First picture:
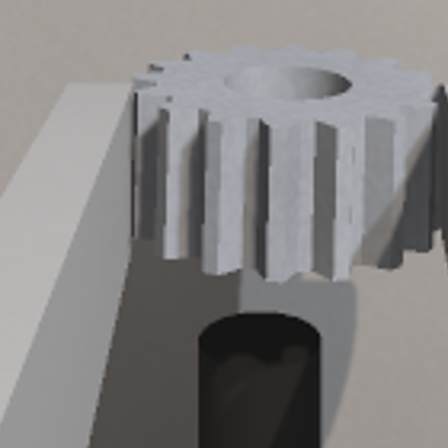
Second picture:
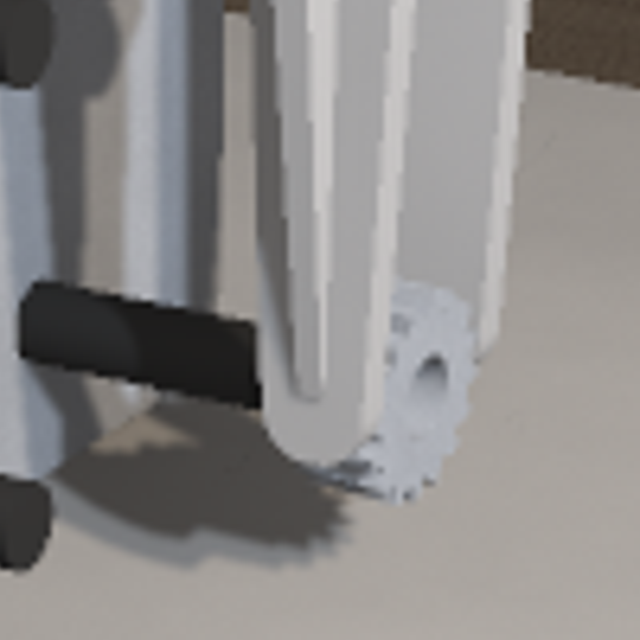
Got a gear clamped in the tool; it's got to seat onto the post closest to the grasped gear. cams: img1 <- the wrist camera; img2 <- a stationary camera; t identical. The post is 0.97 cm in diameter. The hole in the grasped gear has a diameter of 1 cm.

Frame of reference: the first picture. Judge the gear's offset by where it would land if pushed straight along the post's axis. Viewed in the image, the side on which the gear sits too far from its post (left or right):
Right
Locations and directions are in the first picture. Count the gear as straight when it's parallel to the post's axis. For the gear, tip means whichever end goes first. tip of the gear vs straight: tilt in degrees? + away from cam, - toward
-2°
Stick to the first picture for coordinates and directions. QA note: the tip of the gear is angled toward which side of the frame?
Left
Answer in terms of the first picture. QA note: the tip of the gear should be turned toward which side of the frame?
Right
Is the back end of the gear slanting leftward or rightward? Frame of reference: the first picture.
It slants rightward.
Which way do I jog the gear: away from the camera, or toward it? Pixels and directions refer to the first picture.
away
